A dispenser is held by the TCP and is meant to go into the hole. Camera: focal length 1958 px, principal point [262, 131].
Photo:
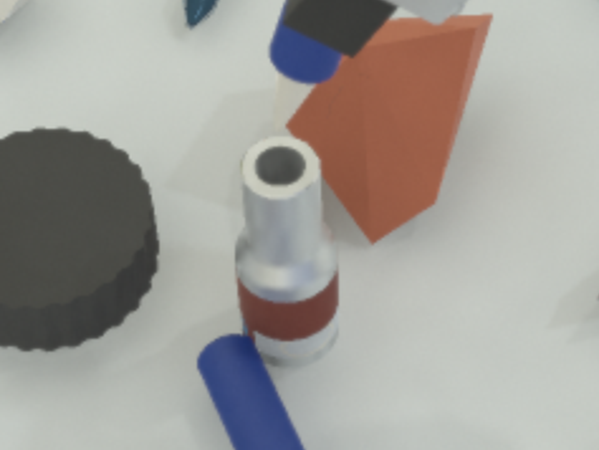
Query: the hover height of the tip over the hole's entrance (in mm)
11.9 mm
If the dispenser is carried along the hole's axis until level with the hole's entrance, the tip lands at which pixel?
[280, 165]
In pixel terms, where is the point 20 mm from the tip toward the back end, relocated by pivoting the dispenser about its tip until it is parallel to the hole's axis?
[273, 59]
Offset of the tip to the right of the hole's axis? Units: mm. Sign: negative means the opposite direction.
0.0
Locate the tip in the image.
[277, 127]
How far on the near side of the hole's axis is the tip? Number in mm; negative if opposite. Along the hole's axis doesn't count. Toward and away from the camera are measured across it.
-0.1
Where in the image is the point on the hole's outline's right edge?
[305, 164]
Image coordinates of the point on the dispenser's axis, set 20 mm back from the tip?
[301, 61]
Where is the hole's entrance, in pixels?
[280, 166]
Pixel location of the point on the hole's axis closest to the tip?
[277, 127]
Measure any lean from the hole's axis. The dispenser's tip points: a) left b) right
a
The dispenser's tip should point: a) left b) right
b
